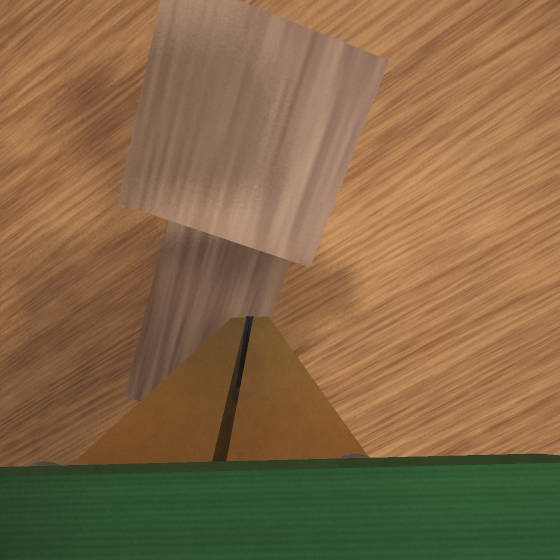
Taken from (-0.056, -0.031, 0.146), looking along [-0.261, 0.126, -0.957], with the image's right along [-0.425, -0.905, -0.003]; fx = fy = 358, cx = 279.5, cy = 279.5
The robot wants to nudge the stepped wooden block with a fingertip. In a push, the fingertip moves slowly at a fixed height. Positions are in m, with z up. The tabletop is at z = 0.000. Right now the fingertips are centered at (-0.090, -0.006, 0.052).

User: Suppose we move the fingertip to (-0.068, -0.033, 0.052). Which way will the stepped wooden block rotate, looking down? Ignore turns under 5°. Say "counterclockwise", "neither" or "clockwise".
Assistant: counterclockwise

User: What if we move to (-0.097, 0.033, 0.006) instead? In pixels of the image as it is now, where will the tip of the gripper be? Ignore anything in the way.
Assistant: (184, 330)

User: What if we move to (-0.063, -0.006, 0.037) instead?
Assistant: (215, 230)

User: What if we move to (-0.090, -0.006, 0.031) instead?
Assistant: (255, 299)
